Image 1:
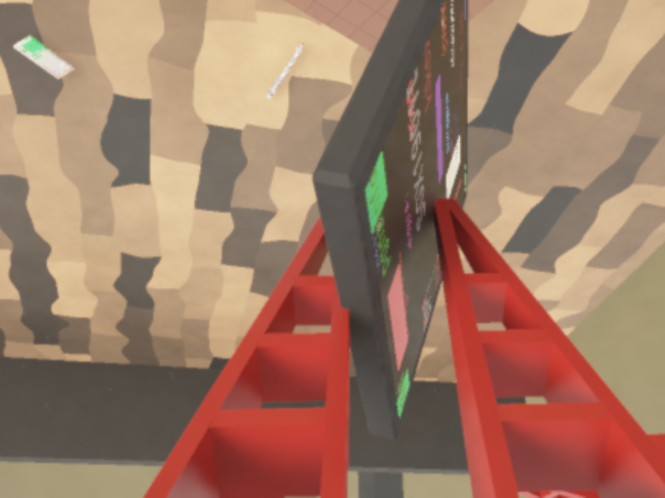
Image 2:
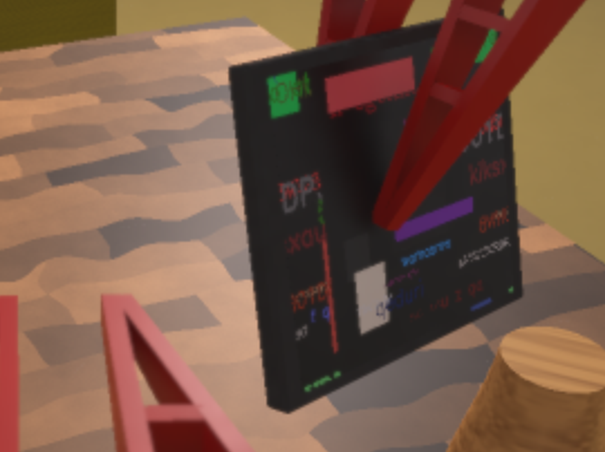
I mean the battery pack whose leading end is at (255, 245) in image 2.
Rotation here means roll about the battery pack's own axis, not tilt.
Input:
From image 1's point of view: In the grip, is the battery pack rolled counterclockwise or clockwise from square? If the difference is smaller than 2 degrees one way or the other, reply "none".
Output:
Clockwise
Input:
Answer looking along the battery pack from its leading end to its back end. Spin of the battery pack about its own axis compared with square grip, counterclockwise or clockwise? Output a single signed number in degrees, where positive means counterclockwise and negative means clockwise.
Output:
19
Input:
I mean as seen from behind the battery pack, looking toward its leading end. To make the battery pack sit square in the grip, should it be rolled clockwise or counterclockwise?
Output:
Counterclockwise
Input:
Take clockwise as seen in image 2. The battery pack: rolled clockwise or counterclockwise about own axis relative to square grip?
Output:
Counterclockwise
